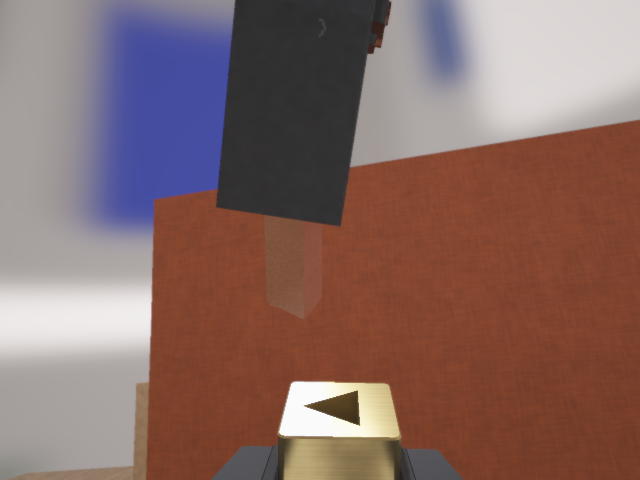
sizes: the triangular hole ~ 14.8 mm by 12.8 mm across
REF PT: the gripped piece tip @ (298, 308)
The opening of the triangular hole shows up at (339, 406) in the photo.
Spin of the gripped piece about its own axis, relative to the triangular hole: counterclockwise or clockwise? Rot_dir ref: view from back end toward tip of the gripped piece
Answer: clockwise
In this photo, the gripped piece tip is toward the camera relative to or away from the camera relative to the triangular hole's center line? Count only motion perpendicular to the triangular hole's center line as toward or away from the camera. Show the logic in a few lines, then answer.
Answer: Tip at (298, 308), triangular hole at (339, 406)
Gap along the axis ≈ 23.3 mm
Pushed straight in, it lands at (298, 412)
Its miss has a component of 5.3 px toward the camera
Scale that way ≈ 2.49 px/mm
Offset = 5.3 / 2.49 = 2.1 mm
Final answer: toward
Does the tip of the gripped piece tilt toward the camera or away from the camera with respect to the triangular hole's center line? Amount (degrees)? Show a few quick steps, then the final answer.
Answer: Tip at (298, 308)
10 mm back along its center line: (297, 263)
If it were straight, that would be at (297, 261)
The difference has a component of 0.9 px toward the camera
At about 1.01 px/mm, that's 0.9 / 1.01 = 0.9 mm
Its back end leans asin(0.9 / 10) = 5° that way, so its tip points away from the camera
Final answer: away, 5 degrees
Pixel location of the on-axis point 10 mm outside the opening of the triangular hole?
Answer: (340, 364)
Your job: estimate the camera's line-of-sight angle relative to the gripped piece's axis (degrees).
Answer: 67 degrees
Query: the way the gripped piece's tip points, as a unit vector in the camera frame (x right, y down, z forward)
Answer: [-0.01, 0.97, 0.23]
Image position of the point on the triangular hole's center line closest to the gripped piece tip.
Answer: (341, 305)
